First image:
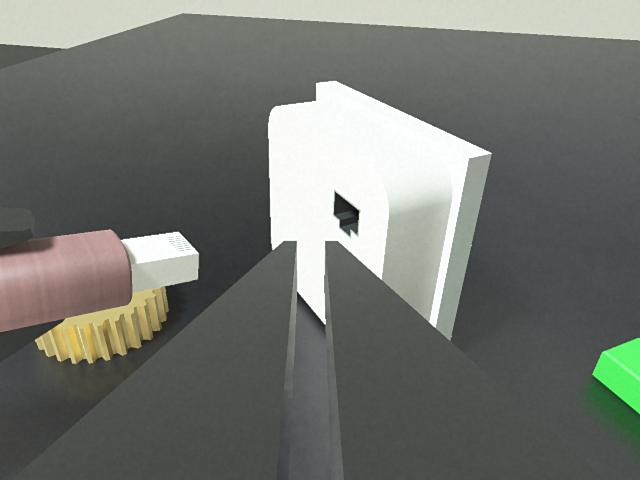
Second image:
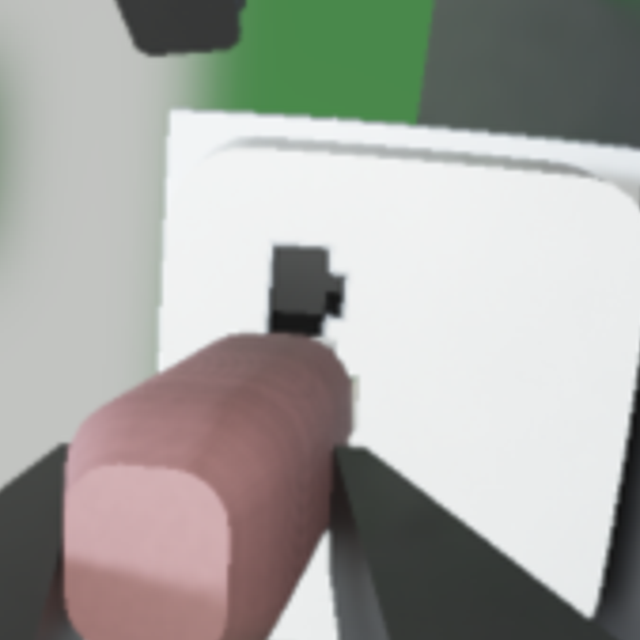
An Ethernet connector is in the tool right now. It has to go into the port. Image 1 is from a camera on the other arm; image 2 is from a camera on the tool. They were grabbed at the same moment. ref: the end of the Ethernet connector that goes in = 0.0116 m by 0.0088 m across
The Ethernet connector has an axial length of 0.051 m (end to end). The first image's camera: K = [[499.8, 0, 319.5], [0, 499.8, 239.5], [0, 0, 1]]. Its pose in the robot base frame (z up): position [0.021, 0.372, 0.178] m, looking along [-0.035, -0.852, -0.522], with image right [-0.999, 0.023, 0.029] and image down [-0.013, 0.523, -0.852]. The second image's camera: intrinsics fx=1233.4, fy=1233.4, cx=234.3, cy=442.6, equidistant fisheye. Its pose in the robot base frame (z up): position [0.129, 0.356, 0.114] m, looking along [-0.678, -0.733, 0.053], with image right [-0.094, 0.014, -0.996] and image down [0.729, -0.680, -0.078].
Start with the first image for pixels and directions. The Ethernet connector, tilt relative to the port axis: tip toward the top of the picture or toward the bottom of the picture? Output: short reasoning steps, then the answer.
Tip at (188, 254)
30 mm back along its center line: (41, 279)
If it were straight, that would be at (44, 290)
The difference has a component of 11.1 px toward the top of the picture
At about 5.0 px/mm, that's 11.1 / 5.0 = 2.2 mm
Its rear end leans asin(2.2 / 30) = 4° that way, so its tip points toward the bottom of the picture
=> down

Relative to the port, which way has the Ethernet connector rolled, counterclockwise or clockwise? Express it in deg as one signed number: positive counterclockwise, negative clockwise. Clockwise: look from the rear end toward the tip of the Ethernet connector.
3

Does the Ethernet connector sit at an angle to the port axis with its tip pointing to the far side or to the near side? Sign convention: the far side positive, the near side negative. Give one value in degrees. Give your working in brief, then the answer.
If it were straight, the Ethernet connector would be seen about 79° from end-on
It's seen about 70° from end-on
Its rear end leans 79 - 70 = 9° to the near side, so its tip points to the far side
=> 9

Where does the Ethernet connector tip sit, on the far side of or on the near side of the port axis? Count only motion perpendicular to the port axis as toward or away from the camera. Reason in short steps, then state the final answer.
The first image: tip at (188, 254), port at (346, 212)
The second image: tip at (301, 397), port at (298, 292)
Let g be the gap along the axis, d the offset away from the first image's camera, and s the offset downward in the first image
s ≈ 0.8 mm
In the first image it looks 37.4 mm out along the axis: 0.88 g + 0.48 d = 37.4
In the second image it looks 9.7 mm out along the axis: 0.21 g + 0.79 d - 0.57 s = 9.7
Solving: g = 41.5 mm, d = 1.8 mm
=> far side

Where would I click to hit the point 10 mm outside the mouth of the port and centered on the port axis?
(312, 221)

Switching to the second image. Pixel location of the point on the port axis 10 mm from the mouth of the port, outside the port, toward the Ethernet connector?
(296, 310)

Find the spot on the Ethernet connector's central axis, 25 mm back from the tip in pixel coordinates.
(244, 458)

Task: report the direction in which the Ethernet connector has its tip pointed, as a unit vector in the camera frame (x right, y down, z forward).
[0.22, -0.22, 0.95]

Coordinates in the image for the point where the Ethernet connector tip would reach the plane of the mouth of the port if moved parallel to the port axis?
(309, 299)

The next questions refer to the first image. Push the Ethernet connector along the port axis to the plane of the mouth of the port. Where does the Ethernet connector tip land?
(344, 216)

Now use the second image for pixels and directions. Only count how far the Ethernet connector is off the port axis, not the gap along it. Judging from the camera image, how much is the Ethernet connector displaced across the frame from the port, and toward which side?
1.4 mm toward the right

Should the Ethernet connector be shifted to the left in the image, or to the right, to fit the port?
It should be shifted to the left.
